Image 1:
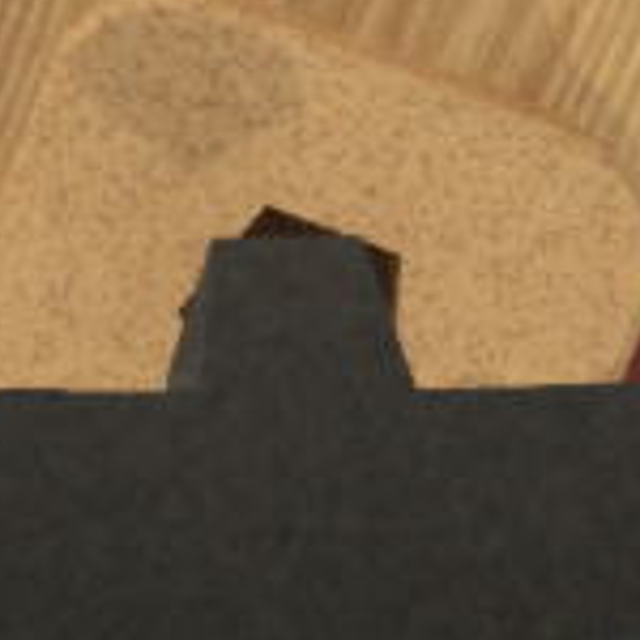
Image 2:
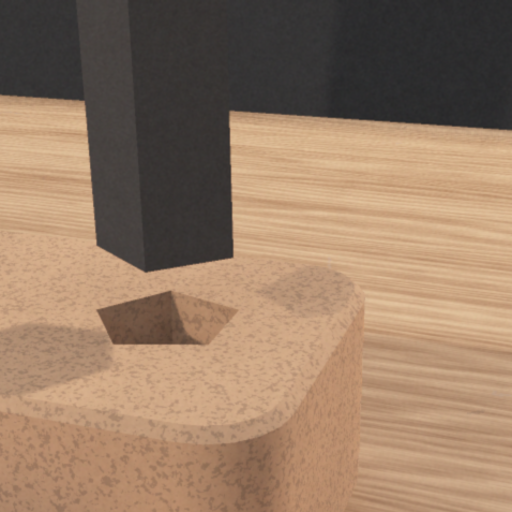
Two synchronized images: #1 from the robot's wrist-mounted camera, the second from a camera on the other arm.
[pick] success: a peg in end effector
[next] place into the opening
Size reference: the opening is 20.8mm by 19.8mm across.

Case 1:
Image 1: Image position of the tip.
[286, 334]

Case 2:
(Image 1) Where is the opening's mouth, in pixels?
[298, 319]

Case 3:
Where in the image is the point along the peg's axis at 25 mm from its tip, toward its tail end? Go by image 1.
[296, 417]

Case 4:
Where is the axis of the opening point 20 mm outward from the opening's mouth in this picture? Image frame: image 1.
[292, 372]

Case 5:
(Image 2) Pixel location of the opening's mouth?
[165, 318]

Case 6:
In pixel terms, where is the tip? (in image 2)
[171, 242]

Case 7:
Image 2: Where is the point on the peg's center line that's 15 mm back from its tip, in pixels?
[165, 138]

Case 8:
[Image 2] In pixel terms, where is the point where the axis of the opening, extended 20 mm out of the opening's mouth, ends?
[161, 182]

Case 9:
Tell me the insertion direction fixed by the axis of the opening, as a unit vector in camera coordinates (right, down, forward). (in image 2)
[0.03, 0.93, 0.36]

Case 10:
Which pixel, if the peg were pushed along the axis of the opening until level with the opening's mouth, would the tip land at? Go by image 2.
[173, 316]

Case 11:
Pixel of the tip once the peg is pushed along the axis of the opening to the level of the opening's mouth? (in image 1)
[290, 307]

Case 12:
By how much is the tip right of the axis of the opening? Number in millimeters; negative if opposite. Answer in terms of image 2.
1

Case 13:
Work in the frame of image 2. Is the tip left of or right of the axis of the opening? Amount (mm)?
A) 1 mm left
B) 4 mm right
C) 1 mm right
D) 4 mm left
C

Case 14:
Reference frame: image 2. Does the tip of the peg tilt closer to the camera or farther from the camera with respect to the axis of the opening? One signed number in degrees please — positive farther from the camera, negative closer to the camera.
3

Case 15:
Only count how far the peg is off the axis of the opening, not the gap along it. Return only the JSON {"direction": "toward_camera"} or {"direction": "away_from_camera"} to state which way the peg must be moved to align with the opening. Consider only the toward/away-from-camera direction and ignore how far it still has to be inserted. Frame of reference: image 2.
{"direction": "toward_camera"}

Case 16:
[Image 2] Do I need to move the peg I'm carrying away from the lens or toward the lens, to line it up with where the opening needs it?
I need to move it toward the lens.

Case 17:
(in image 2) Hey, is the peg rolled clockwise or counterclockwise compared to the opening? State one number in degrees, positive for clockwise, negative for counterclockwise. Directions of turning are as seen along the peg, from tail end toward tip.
-21

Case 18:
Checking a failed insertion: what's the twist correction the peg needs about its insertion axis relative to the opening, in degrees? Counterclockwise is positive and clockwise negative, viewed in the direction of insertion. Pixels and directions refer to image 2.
-21°

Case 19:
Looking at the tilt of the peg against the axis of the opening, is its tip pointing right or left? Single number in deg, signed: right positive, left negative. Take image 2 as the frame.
1

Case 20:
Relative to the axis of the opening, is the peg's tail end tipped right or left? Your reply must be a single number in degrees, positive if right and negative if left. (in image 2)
-1

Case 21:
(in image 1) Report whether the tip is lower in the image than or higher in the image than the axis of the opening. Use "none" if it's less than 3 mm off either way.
none

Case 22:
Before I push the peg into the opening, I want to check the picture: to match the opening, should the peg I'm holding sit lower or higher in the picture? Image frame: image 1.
lower

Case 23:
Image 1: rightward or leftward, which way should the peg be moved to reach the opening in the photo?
rightward

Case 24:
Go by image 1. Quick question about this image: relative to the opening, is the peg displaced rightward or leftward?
It's displaced leftward.
